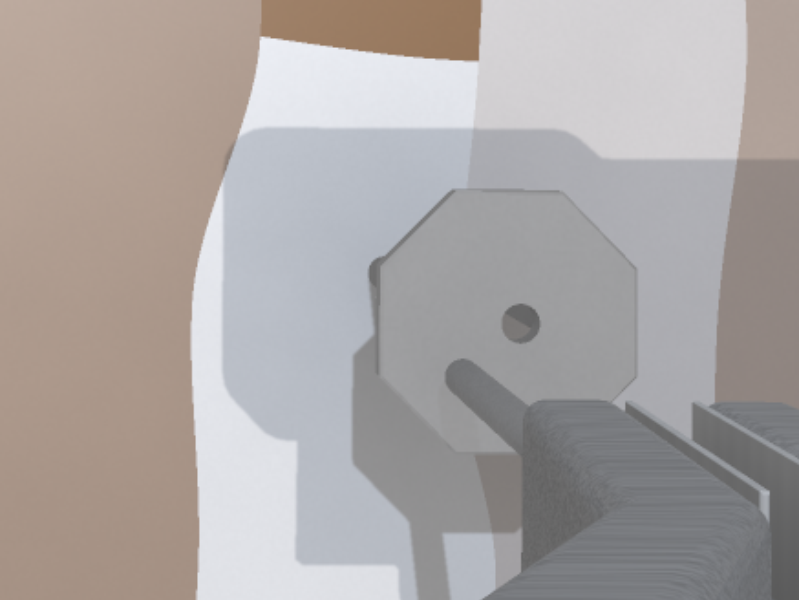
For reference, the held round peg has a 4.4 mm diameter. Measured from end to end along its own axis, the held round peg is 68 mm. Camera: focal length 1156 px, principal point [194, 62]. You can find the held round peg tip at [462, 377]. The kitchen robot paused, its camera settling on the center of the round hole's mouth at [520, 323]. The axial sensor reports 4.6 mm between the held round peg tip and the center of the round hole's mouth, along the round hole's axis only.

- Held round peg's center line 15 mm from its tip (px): [501, 410]
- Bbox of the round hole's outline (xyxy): [501, 303, 540, 343]
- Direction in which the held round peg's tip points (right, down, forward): [-0.05, 0.03, 1.00]
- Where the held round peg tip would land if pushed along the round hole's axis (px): [452, 368]
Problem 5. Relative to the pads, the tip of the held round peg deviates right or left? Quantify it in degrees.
Left, 2°
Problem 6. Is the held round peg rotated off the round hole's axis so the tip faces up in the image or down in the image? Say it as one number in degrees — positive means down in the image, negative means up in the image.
0
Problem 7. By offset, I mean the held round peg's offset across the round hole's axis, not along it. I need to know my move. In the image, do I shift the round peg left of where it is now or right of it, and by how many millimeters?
Right of it, 8.8 mm
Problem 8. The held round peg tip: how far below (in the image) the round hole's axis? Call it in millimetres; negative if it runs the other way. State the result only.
+5.5
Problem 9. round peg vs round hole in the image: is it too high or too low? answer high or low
low
